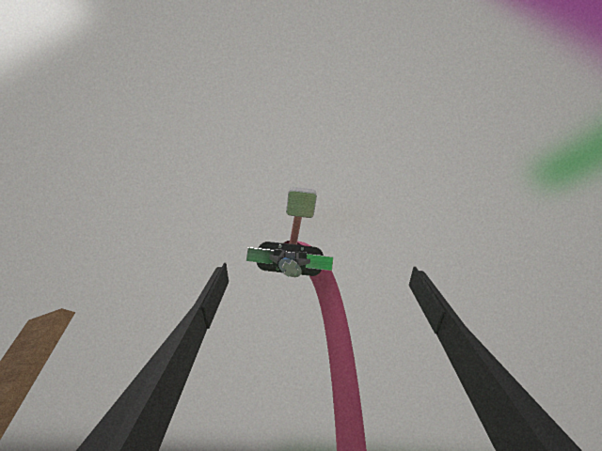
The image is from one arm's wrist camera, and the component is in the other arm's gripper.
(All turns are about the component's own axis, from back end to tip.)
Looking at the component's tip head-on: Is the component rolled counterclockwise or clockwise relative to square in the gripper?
clockwise
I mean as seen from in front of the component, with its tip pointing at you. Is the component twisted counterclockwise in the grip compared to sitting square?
no
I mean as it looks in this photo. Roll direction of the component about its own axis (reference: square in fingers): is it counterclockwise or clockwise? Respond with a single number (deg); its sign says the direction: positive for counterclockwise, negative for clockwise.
-25
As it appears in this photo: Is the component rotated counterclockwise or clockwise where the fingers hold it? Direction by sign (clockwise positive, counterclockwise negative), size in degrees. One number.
25
